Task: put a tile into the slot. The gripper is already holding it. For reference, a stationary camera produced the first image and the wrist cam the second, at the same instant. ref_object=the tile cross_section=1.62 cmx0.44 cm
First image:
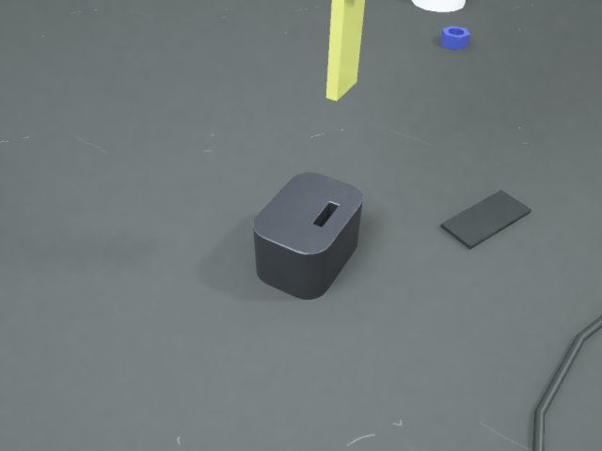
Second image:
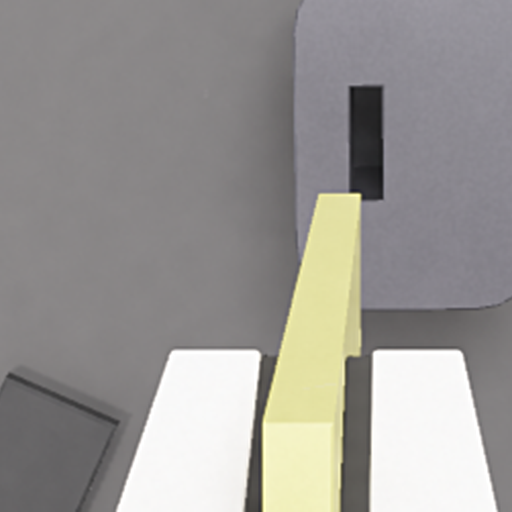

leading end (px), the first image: (341, 90)
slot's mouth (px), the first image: (325, 213)
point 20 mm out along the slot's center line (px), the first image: (327, 178)
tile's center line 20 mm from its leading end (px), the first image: (345, 37)
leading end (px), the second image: (339, 270)
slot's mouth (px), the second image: (366, 144)
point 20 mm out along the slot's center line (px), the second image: (364, 169)
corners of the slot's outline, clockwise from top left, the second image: (349, 87), (382, 86), (383, 200), (350, 201)
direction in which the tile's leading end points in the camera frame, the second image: [0.00, -0.02, 1.00]
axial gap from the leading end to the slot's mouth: 60.4 mm
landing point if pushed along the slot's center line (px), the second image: (351, 164)
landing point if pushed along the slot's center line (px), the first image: (333, 211)
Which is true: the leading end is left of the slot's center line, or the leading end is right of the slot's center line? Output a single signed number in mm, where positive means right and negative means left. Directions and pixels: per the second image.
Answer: -2.1
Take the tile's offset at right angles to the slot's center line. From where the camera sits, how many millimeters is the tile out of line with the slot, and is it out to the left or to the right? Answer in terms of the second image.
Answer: 2.1 mm, to the left
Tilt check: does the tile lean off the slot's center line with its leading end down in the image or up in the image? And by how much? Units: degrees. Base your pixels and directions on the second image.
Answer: 0 deg
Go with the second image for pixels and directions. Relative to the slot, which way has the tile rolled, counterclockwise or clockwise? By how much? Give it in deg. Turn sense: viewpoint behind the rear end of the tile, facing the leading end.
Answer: 1 deg clockwise
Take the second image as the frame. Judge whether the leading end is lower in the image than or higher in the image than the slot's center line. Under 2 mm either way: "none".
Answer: lower
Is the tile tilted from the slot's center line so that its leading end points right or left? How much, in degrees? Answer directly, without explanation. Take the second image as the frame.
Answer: 1 deg right
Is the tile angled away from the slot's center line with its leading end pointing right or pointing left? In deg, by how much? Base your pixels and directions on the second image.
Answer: 1 deg right
